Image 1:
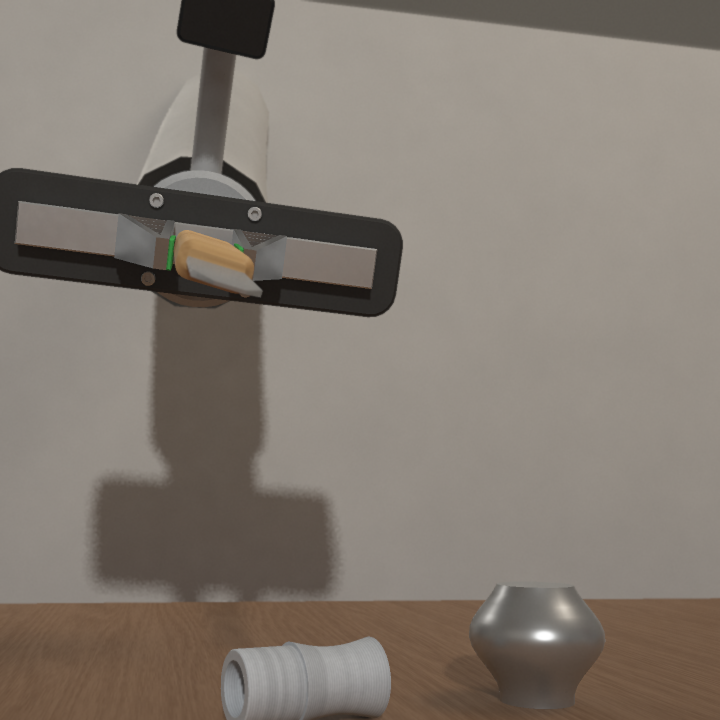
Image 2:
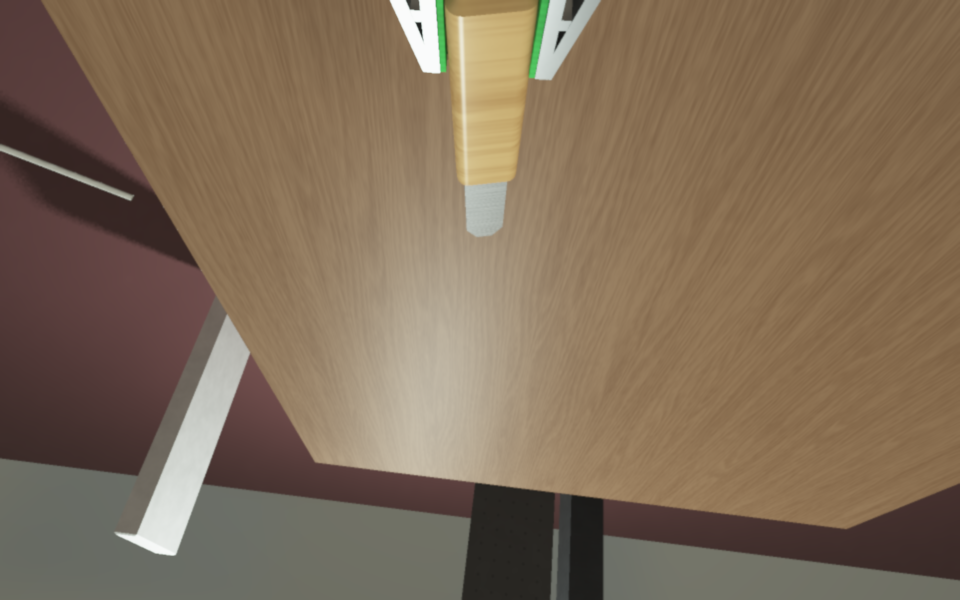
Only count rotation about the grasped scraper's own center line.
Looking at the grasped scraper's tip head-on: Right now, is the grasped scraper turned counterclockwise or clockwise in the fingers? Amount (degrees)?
clockwise, 10°

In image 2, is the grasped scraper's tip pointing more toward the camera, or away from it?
away

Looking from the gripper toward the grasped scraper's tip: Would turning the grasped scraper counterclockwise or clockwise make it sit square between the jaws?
clockwise
